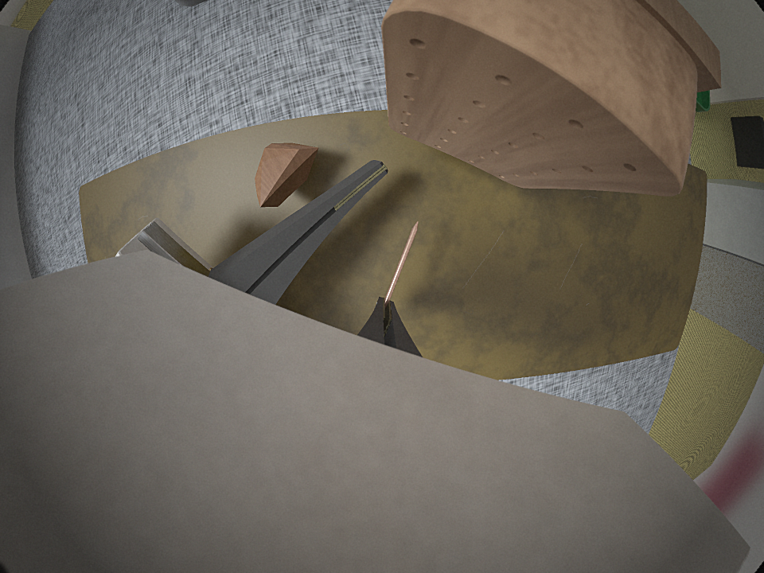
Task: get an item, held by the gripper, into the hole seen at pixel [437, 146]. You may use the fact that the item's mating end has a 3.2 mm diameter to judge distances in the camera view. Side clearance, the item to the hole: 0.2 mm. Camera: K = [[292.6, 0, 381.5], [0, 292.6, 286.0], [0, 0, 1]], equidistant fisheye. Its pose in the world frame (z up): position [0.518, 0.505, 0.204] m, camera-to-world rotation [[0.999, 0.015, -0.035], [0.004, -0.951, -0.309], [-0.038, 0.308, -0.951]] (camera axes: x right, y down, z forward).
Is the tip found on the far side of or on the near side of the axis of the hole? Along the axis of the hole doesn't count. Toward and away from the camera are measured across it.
far side
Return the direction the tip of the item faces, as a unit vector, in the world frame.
[0.35, 0.93, -0.09]
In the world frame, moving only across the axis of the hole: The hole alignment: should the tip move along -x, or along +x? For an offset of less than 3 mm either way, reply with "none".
-x
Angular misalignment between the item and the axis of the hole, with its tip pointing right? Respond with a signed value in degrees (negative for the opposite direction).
-1
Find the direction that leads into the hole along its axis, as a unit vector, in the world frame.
[0.36, 0.93, 0.00]
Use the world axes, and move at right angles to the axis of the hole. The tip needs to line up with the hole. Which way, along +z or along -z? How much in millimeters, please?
Can't tell exactly from this view: probably between 6.0 mm +z and 17.0 mm +z. I'd look again from closer, or from another side.
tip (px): (417, 221)
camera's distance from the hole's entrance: 15.3 cm
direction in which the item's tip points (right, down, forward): [0.35, -0.91, -0.22]
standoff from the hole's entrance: 40.7 mm
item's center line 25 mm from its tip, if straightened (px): (401, 261)
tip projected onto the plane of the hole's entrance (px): (444, 155)
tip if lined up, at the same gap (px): (408, 219)
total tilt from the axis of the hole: 5°
